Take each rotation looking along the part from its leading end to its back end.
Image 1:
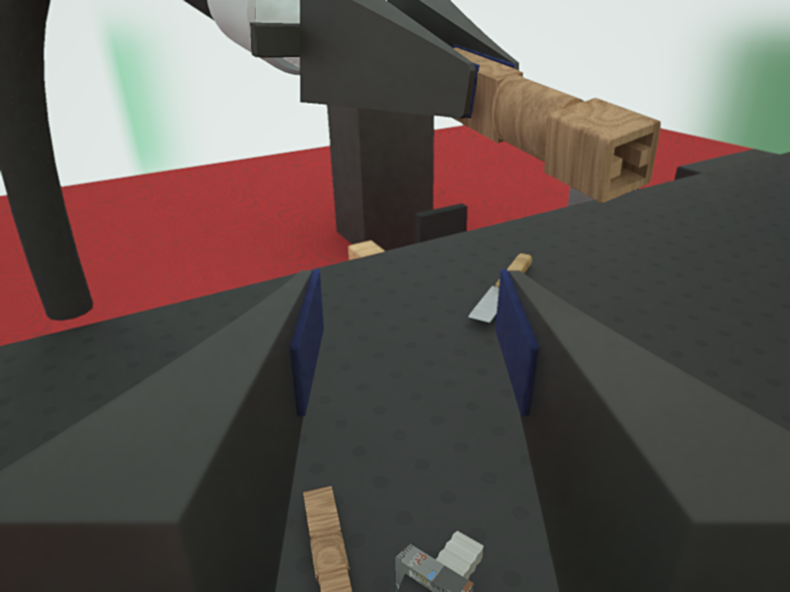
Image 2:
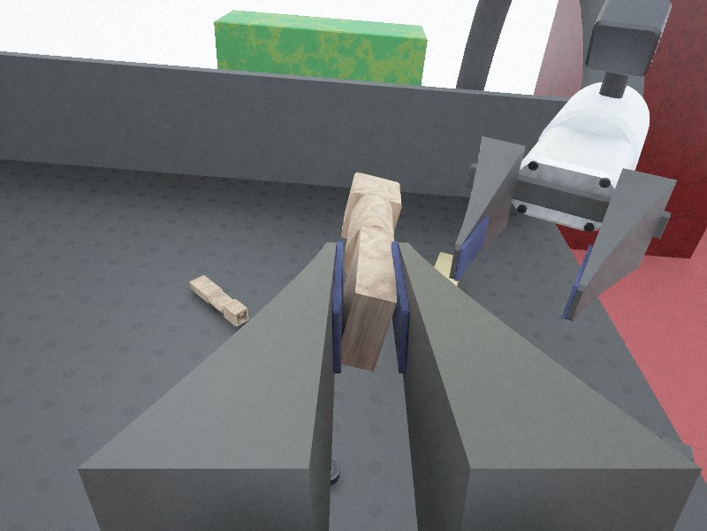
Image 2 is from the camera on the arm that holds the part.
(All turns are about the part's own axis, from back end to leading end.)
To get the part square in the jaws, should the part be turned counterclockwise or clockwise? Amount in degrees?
Clockwise, 14°

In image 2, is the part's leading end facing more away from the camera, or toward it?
Away

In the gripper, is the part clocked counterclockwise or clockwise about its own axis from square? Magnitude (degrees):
Counterclockwise, 14°
